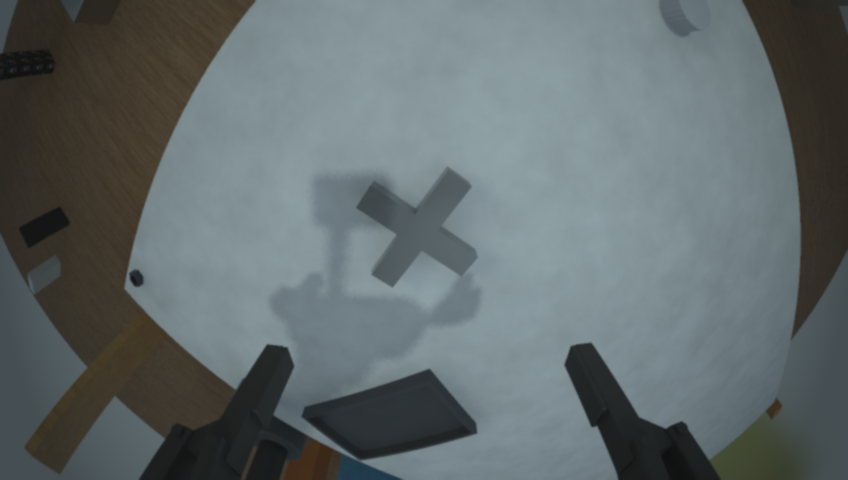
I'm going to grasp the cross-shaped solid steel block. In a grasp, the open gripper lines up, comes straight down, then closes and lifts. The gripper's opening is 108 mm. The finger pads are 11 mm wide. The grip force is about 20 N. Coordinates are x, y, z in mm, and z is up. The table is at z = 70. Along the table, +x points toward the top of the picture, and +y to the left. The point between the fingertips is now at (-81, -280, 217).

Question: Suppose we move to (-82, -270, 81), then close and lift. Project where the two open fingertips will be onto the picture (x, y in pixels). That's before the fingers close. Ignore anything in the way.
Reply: (346, 231) and (487, 230)

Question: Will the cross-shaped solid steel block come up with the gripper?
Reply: Yes.

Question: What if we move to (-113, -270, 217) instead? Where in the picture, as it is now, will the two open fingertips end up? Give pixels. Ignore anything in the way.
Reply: (289, 401) and (527, 405)

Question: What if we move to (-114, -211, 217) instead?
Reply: (197, 381) and (395, 411)

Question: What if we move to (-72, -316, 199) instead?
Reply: (384, 316) and (626, 305)

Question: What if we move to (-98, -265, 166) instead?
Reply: (305, 313) and (502, 315)

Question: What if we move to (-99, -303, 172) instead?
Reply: (370, 325) and (568, 319)

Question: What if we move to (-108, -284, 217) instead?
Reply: (316, 399) and (559, 396)

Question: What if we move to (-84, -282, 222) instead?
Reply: (294, 370) and (574, 367)

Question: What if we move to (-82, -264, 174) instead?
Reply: (292, 296) and (506, 298)
